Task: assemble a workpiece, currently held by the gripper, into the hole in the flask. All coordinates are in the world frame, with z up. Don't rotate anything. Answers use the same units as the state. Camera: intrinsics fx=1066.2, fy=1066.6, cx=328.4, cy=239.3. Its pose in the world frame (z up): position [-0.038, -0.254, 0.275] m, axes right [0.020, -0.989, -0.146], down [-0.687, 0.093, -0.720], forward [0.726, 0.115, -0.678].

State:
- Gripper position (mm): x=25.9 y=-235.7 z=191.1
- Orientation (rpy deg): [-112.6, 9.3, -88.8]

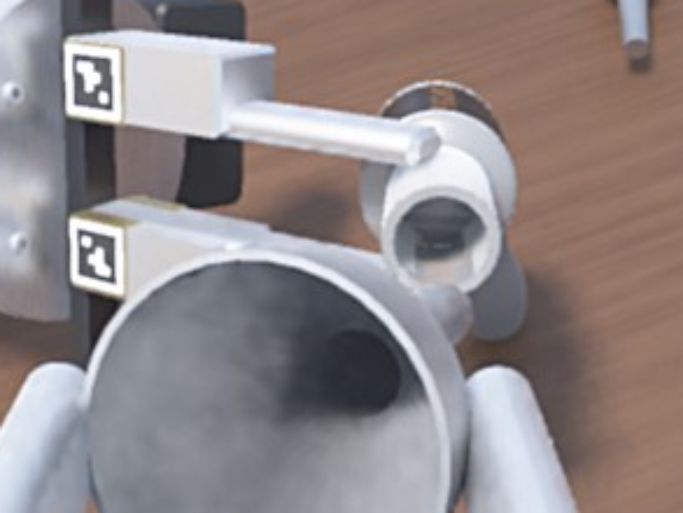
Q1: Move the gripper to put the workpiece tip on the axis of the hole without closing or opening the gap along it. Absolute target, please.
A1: x=27.1 y=-236.2 z=193.4

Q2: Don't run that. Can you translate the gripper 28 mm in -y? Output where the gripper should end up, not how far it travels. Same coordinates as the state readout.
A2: x=25.9 y=-263.7 z=191.1

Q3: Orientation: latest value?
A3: [-112.6, 9.3, -88.8]
